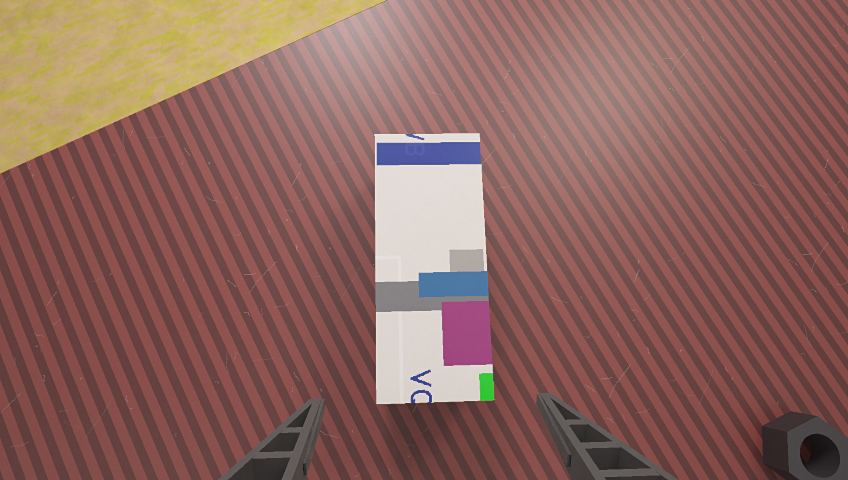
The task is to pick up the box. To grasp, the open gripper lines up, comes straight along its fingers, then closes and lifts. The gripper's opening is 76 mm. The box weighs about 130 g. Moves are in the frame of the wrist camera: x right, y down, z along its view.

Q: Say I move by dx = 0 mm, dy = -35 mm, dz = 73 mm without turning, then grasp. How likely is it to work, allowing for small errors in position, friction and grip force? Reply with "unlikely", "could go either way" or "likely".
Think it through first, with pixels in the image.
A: Open fingertips: (355, 284) and (503, 282)
Their height above the table: 67 mm
Way in: clear.
Between the pads: nothing. They close 4 mm short of it.
Answer: unlikely

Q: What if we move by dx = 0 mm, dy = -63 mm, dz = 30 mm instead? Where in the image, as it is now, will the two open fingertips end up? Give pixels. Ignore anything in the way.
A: (340, 228) and (519, 227)

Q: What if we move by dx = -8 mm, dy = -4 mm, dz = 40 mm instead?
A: (325, 362) and (496, 358)

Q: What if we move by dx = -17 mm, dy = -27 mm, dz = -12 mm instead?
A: (263, 334) and (493, 330)
